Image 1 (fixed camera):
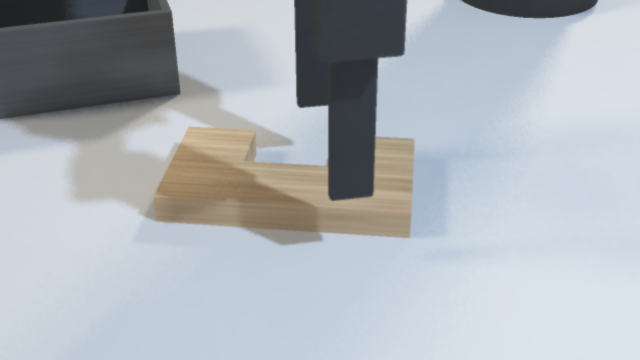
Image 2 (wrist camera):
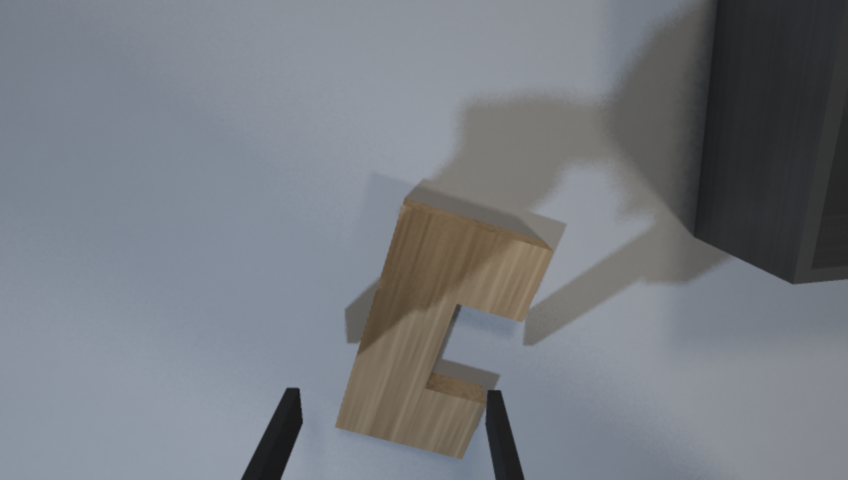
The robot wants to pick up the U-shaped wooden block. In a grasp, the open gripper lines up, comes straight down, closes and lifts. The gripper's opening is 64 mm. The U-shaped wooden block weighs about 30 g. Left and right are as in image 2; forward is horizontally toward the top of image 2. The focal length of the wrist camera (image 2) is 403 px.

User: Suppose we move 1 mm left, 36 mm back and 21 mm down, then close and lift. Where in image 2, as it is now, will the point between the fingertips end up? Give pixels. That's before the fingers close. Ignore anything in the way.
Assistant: (396, 440)

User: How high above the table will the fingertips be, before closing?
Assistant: 6 mm

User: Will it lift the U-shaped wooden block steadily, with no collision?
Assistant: No.
